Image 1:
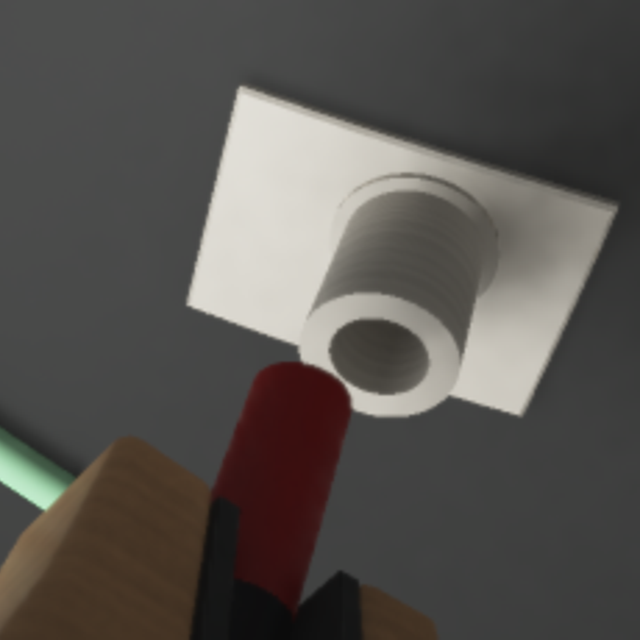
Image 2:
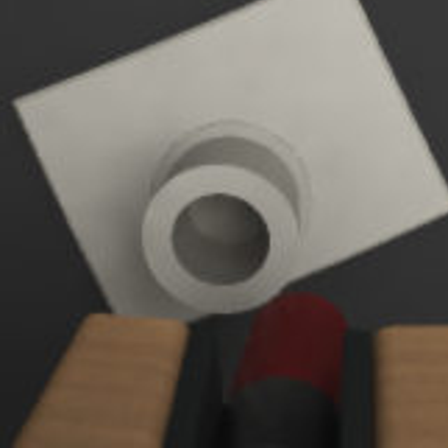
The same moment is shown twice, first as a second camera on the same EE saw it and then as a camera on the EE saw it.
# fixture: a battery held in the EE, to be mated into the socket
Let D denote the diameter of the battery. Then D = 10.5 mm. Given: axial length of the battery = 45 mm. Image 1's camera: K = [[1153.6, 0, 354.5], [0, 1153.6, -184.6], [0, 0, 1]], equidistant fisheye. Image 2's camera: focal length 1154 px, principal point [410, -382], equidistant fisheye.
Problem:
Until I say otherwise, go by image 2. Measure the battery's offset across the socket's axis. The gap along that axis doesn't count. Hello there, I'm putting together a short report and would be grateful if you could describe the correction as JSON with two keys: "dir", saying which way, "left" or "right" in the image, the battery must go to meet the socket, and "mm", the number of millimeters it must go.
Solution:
{"dir": "left", "mm": 10.4}

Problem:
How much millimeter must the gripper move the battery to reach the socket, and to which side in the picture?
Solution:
10.4 mm to the left

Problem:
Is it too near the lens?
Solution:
No

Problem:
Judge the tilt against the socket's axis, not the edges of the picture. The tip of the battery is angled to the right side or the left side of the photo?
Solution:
It is angled to the right side.

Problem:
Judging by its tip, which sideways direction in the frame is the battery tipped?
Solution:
Right

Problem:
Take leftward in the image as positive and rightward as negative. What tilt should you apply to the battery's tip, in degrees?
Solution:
4°
